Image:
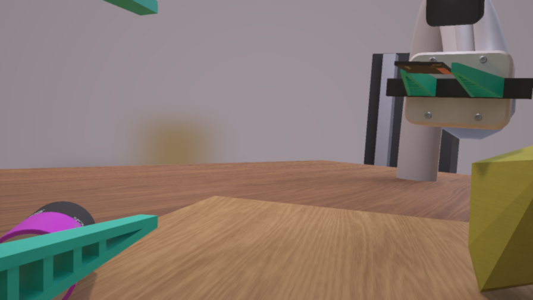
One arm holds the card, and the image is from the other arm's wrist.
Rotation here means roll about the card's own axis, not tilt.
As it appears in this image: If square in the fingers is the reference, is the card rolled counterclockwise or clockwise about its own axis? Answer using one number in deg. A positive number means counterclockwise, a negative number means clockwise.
-2.2
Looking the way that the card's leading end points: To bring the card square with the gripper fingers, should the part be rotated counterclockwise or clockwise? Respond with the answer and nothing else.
Clockwise
